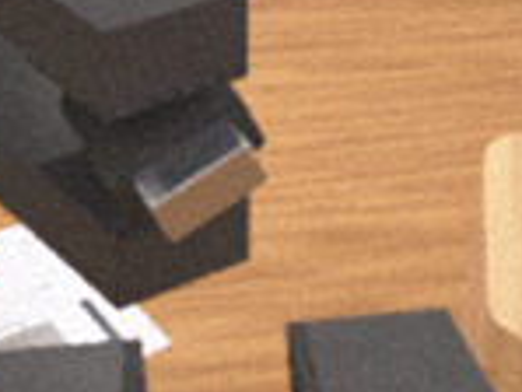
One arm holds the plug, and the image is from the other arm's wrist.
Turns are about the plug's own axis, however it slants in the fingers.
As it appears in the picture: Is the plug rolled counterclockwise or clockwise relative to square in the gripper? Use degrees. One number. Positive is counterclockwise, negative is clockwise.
26
